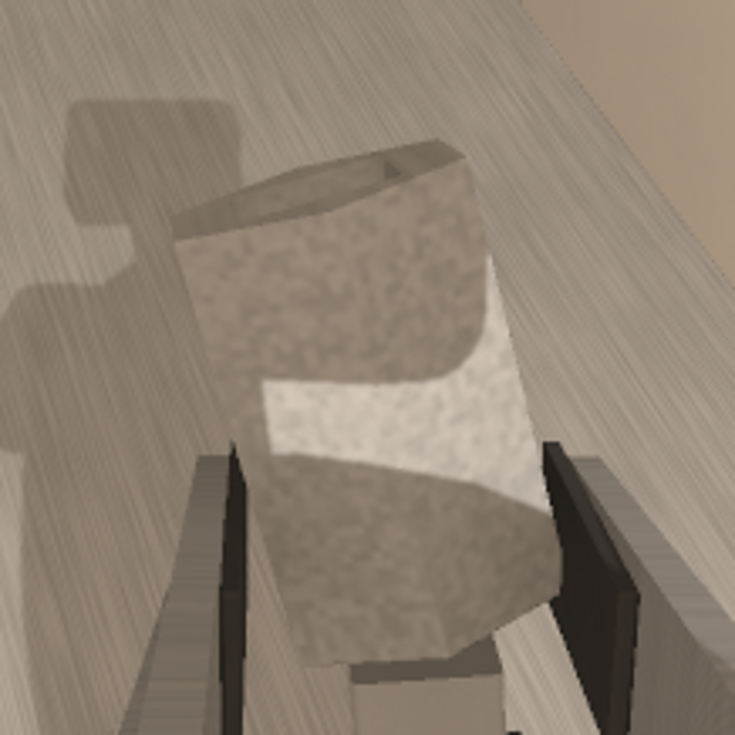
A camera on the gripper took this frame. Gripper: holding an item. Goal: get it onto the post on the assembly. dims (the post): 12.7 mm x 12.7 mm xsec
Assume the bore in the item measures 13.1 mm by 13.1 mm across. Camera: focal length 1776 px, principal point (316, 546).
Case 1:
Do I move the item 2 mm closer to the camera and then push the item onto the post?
No. Tilt the item's tail end 11° right, pivoting on its leading end. Roll it 5° clockwise, as seen from its tail end. Then make that move, and push it straight on.
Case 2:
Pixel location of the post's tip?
(421, 649)
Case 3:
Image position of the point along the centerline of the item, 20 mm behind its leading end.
(364, 382)
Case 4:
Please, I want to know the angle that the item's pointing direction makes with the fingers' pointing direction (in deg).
90
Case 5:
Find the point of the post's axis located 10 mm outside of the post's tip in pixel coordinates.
(416, 539)
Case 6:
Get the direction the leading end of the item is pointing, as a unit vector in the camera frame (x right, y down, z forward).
[0.26, 0.90, 0.34]
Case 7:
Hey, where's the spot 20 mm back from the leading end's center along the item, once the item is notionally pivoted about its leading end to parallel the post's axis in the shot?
(411, 375)
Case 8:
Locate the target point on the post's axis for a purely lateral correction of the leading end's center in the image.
(419, 608)
